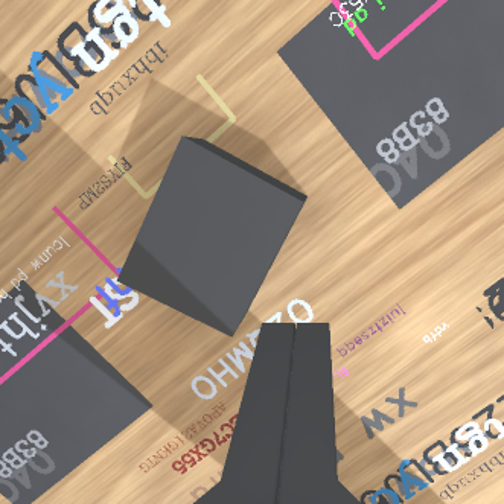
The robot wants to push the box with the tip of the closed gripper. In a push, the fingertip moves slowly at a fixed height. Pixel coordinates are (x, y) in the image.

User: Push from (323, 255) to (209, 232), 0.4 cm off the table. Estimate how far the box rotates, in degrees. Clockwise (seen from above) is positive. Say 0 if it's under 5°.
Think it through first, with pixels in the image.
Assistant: In the image, it goes mostly left.
The center of mass is at (217, 236). Projected to the push's height, it's at (223, 232).
The push's line passes through the center of mass.
Pushing left, through the center of mass, slides it with almost no turn.
Answer: 0
